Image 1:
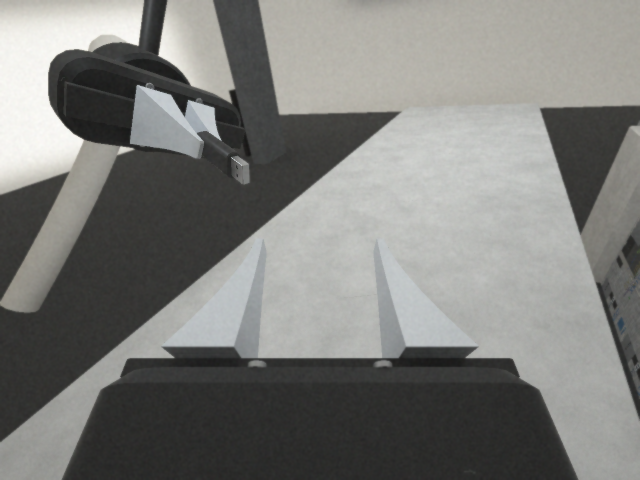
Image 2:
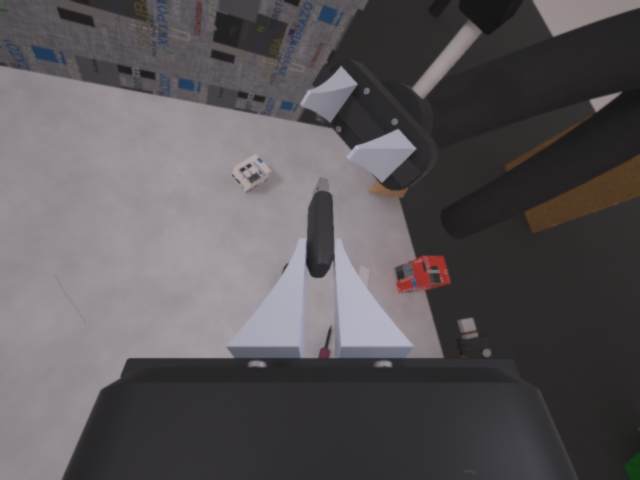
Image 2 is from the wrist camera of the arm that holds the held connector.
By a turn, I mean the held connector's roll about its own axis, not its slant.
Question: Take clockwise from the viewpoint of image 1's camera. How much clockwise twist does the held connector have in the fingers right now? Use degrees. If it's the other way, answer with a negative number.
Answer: -20.4
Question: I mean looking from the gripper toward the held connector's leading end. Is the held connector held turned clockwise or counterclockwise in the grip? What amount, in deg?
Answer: 20.4° clockwise
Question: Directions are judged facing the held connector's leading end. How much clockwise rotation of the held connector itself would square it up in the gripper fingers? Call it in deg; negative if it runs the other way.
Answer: 20.4
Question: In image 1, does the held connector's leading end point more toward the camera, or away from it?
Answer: Toward
